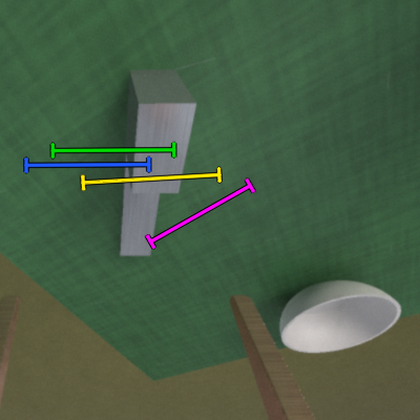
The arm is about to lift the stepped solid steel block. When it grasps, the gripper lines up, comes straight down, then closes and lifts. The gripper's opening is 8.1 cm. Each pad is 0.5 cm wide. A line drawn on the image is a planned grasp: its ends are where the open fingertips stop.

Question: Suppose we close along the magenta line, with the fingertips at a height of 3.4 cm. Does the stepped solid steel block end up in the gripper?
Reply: No.
